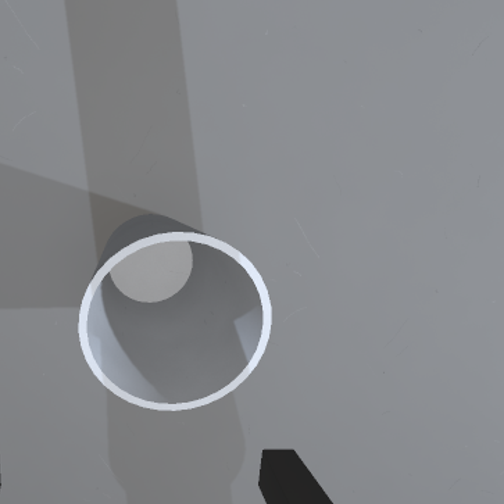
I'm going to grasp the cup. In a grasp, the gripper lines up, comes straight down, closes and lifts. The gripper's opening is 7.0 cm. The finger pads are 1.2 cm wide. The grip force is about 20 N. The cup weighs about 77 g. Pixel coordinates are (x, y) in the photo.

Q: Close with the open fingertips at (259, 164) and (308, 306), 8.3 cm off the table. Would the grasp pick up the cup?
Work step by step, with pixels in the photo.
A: Way in: clear.
Between the pads: nothing. They close 1.2 cm to the side of it.
Answer: No.
